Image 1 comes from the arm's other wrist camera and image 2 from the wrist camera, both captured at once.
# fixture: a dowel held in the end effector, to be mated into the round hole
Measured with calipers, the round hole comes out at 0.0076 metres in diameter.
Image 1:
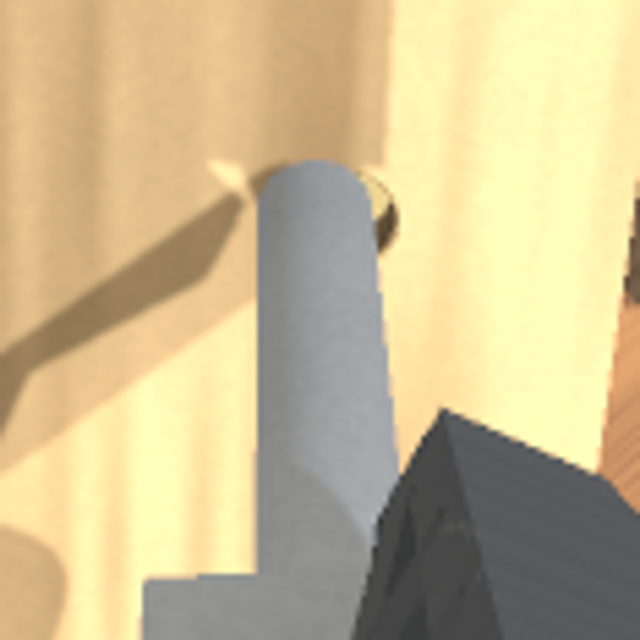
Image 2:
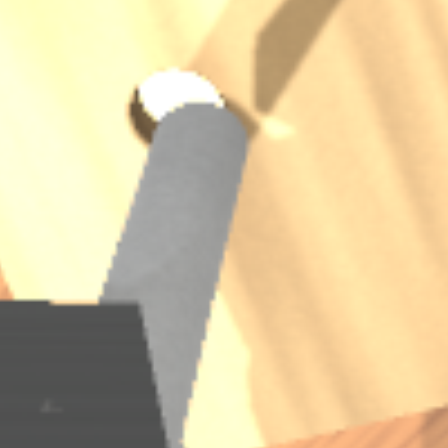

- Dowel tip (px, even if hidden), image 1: [314, 205]
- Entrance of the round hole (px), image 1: [337, 223]
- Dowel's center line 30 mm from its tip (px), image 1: [329, 500]
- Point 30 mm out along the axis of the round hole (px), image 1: [347, 532]
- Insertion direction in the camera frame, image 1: [-0.11, -0.44, 0.89]
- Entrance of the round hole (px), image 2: [176, 115]
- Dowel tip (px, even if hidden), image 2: [202, 137]
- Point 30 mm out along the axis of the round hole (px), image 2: [104, 334]
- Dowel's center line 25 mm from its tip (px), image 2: [148, 329]
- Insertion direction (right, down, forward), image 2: [0.12, -0.38, 0.92]
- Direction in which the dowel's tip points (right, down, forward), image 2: [0.13, -0.42, 0.90]
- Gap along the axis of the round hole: 1.1 mm
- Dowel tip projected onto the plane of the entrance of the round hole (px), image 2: [204, 131]
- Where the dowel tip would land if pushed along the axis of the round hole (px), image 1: [314, 196]

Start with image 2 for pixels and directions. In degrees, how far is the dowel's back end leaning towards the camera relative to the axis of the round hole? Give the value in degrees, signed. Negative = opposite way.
-2.1

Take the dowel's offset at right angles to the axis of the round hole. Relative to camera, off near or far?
Far

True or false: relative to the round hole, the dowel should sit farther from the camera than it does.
False

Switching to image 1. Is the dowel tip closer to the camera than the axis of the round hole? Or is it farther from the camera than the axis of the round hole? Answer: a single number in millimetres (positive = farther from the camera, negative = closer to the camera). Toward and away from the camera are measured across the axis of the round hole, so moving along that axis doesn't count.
-2.1

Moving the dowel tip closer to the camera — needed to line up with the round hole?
No
